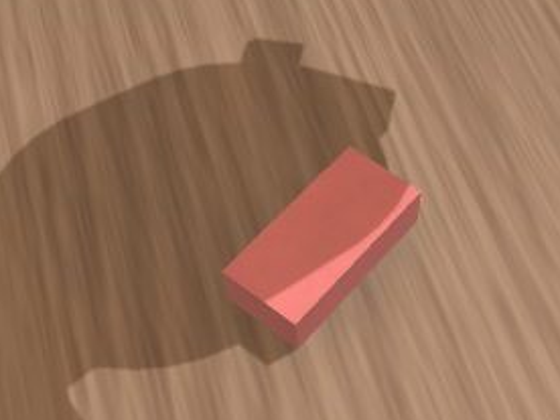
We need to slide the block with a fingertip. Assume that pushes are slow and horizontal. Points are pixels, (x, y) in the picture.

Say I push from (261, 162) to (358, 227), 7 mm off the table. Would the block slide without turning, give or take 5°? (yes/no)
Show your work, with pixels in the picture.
In the picture, it goes mostly right.
The center of mass is at (324, 244).
The push's line passes above the center of mass.
Pushing right, above the center of mass, turns it clockwise.
Answer: no
